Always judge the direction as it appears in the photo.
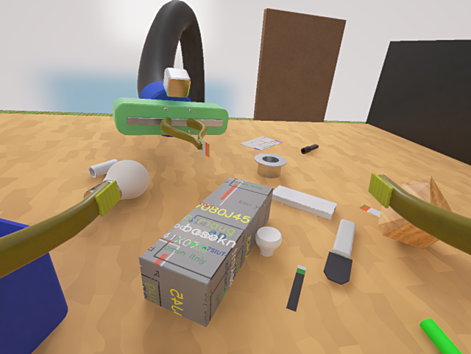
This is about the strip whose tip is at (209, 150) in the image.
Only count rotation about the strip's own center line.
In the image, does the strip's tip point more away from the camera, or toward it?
toward
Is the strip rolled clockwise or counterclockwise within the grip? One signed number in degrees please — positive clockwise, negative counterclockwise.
-2
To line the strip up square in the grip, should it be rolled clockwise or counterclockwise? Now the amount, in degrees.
2° clockwise
